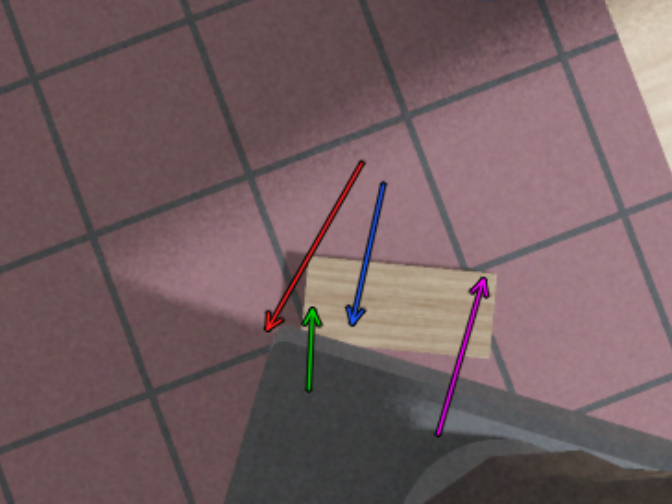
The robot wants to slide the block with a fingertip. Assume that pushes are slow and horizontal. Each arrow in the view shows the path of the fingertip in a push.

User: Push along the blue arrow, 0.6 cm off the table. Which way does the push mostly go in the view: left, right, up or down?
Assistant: down

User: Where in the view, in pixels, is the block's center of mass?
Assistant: (397, 306)

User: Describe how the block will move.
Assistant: It slides, and turns counterclockwise by about 40° (seen from above).
